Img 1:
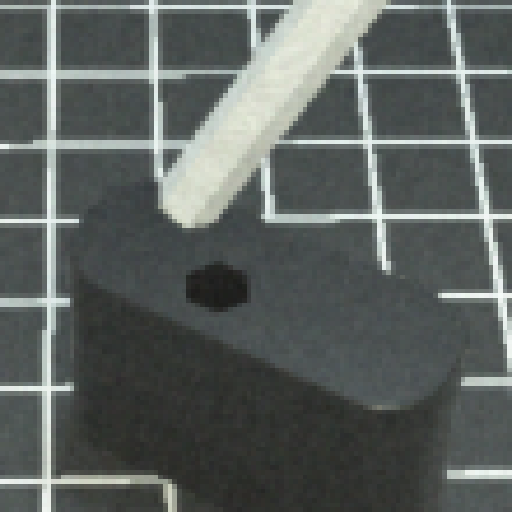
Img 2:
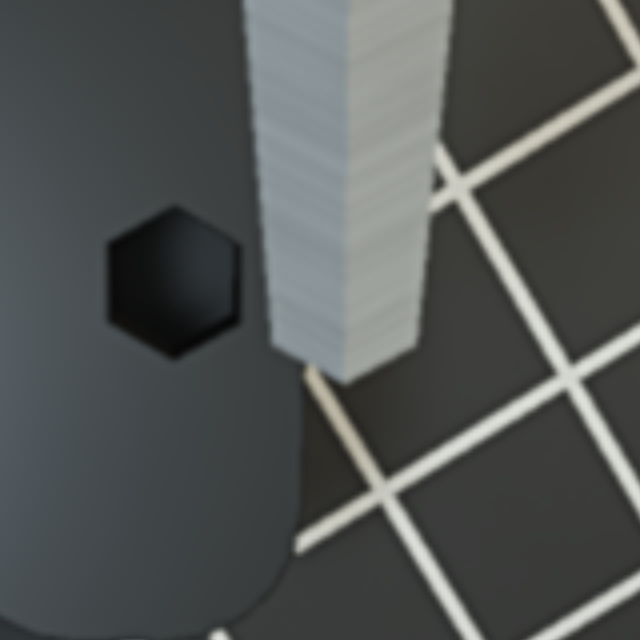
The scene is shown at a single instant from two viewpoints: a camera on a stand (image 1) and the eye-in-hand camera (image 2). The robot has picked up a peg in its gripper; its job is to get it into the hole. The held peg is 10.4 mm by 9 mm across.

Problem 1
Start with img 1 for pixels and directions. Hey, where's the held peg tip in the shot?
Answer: (187, 202)

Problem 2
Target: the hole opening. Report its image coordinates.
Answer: (218, 287)

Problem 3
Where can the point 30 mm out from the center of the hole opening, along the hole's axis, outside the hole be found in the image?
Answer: (223, 157)

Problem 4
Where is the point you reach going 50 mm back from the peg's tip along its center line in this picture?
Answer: (336, 6)

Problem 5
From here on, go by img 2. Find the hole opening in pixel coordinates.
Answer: (174, 283)

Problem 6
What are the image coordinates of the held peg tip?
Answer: (344, 306)

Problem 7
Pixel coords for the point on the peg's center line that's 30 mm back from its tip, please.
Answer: (346, 71)

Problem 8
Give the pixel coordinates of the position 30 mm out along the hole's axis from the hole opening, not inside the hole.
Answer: (176, 298)

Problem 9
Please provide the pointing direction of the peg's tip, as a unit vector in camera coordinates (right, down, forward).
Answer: [0.00, 0.26, 0.97]

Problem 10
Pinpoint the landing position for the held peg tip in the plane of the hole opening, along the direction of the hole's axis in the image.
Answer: (311, 290)

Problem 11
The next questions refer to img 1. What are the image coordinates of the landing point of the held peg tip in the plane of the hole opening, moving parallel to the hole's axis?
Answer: (184, 326)

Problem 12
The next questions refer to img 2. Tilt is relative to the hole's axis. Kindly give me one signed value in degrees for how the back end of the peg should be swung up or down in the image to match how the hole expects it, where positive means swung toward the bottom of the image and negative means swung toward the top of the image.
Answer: +24.5°

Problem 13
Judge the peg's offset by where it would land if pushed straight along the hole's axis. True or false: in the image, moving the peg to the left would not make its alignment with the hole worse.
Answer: True

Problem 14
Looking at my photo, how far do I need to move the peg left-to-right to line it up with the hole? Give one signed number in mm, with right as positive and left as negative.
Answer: -10.6 mm

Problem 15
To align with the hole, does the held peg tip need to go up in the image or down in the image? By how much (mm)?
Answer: up, 0.6 mm

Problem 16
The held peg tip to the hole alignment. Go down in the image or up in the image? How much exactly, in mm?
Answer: up, 0.6 mm

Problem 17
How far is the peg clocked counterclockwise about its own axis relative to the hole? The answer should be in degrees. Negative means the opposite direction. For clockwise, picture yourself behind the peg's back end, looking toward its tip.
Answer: 0.2

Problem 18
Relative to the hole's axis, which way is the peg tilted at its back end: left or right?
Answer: left

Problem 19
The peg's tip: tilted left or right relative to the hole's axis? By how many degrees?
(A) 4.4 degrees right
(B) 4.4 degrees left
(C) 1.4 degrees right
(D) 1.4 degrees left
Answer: A
